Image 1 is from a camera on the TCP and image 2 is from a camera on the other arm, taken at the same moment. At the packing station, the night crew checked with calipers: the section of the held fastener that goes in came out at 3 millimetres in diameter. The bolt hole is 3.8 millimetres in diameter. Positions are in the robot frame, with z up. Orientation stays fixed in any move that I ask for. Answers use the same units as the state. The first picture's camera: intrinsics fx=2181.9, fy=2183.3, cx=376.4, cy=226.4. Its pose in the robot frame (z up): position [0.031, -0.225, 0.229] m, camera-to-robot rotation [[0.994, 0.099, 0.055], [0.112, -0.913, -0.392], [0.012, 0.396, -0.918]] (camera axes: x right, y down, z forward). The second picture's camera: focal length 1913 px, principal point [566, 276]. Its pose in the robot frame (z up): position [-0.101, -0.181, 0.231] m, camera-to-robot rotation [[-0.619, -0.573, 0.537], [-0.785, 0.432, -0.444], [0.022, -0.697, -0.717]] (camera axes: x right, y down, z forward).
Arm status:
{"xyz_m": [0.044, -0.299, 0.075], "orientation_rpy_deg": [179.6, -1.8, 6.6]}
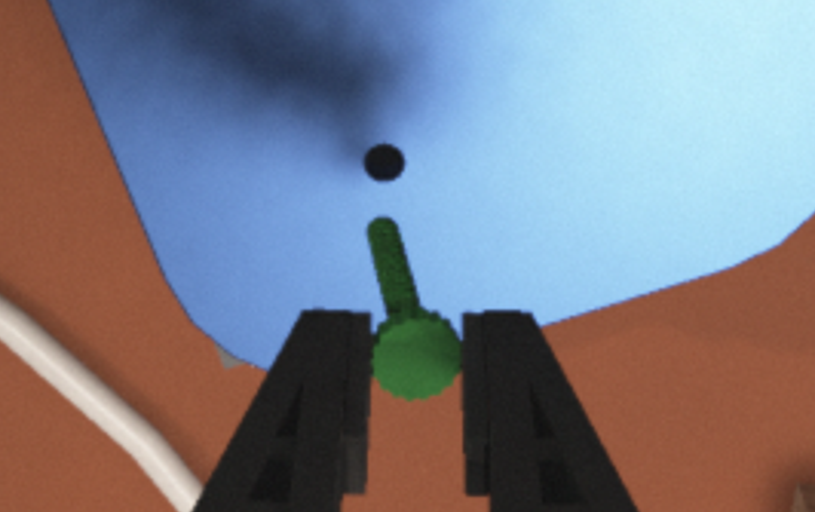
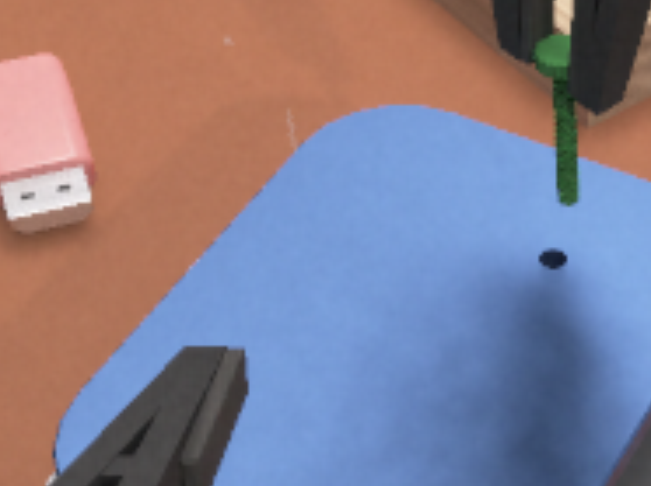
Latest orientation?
[179.6, -1.8, 6.6]

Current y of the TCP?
-0.299

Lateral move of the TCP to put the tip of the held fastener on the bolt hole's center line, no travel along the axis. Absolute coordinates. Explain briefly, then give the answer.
Now at [0.044, -0.299, 0.075]
Move by [0.000, 0.002, 0.000]
x: 0.044 + 0.000 = 0.044
y: -0.299 + 0.002 = -0.297
z: 0.075 + 0.000 = 0.075
=> [0.044, -0.297, 0.075]

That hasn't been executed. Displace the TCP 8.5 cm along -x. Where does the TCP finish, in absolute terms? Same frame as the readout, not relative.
[-0.041, -0.299, 0.075]
